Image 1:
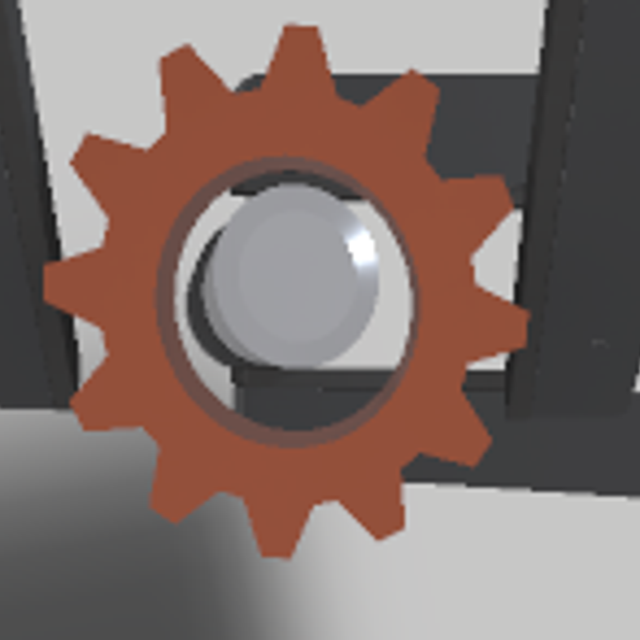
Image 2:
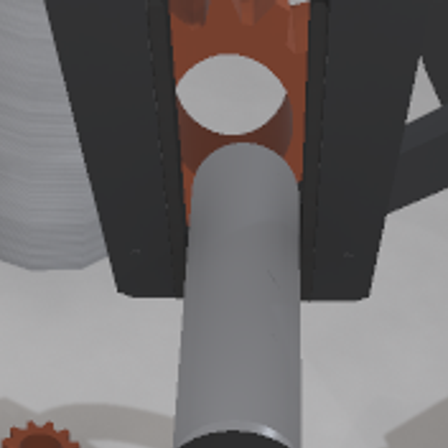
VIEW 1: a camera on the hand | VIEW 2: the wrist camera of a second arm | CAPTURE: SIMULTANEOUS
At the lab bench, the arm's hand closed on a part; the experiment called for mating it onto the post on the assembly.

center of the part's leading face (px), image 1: (293, 304)
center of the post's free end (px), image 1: (298, 277)
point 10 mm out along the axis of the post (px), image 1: (307, 272)
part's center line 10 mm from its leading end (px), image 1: (290, 305)
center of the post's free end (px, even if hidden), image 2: (245, 187)
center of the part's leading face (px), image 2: (231, 124)
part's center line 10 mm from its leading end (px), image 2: (230, 87)
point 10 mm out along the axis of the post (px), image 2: (247, 138)
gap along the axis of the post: 15.3 mm
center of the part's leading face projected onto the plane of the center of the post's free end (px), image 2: (227, 198)
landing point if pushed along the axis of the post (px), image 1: (280, 309)
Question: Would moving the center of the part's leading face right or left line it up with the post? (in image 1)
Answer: right
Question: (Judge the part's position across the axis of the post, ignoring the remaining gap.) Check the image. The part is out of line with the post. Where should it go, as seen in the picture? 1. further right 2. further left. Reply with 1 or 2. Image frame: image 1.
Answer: 1
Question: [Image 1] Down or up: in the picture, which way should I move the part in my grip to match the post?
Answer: up
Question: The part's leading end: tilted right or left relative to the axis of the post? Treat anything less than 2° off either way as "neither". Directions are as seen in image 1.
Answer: right
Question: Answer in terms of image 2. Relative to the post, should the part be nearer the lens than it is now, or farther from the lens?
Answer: Nearer
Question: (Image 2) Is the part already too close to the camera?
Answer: No
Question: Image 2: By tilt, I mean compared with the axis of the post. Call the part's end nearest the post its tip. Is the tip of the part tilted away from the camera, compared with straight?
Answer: No
